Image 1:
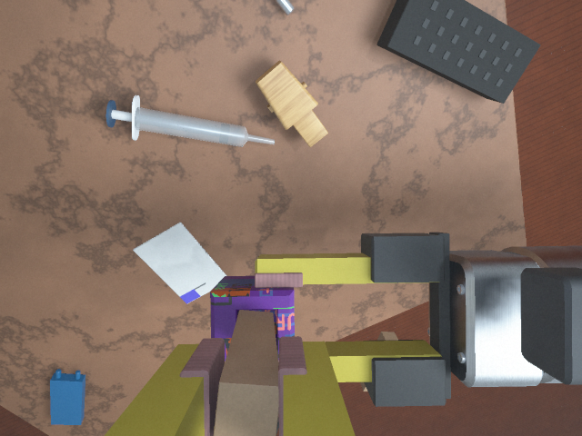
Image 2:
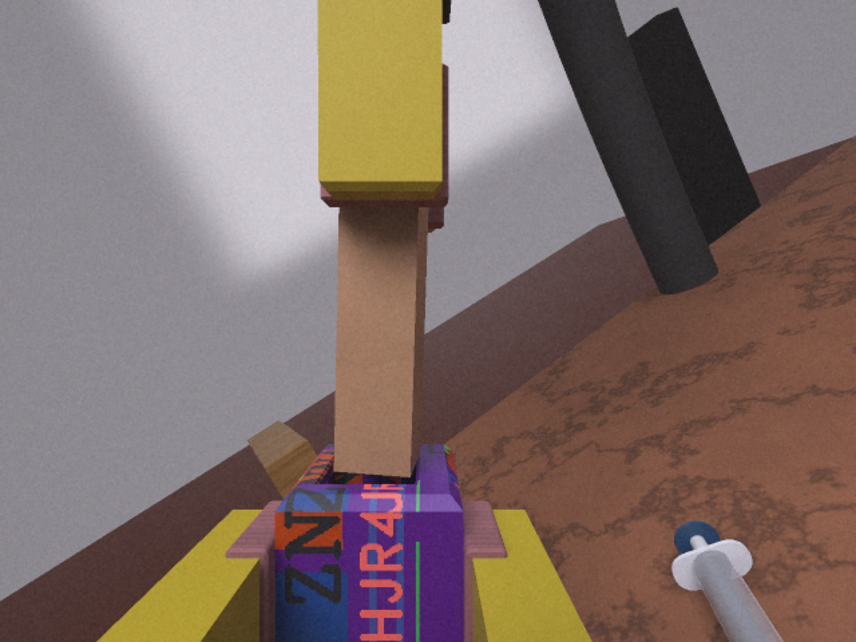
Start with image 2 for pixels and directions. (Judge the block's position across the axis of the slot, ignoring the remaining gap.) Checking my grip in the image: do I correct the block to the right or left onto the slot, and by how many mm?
Left, 2 mm
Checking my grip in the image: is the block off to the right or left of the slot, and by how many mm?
Right, 2 mm
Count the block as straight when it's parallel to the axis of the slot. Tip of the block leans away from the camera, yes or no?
Yes
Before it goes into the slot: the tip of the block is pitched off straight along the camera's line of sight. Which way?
Away from the lens
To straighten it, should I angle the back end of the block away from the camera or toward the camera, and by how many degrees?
Away from the camera, 4 degrees
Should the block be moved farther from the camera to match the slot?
No
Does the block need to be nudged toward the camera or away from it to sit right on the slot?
Toward it
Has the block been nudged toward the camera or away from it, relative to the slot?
Away from it
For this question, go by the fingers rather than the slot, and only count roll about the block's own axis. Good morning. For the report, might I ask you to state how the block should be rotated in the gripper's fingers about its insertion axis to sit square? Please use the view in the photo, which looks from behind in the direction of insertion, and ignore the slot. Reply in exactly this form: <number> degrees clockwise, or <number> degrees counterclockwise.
7 degrees counterclockwise
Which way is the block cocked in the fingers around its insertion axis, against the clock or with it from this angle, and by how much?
With the clock, 7°
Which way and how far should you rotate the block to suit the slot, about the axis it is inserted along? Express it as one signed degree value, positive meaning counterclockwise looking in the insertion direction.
+7°
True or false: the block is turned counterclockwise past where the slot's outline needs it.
False
